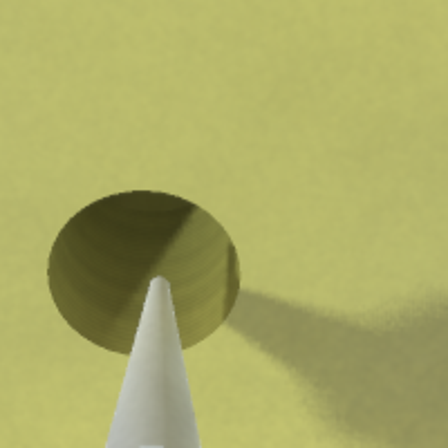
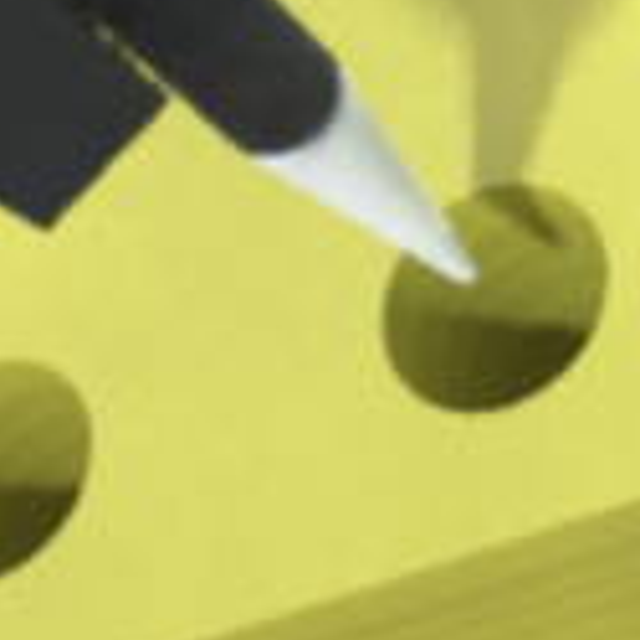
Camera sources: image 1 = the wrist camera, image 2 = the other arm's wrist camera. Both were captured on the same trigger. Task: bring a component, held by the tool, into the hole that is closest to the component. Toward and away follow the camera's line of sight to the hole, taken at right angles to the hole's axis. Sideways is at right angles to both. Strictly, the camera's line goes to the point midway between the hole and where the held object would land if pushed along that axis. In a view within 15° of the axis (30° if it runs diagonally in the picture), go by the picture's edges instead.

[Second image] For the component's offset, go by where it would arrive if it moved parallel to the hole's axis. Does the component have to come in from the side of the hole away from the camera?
Yes
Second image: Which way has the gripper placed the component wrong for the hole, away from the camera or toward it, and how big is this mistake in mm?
Away from the camera, 1.3 mm.
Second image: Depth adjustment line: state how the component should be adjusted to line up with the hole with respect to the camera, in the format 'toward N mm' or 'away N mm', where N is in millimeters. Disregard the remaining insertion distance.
toward 1.3 mm
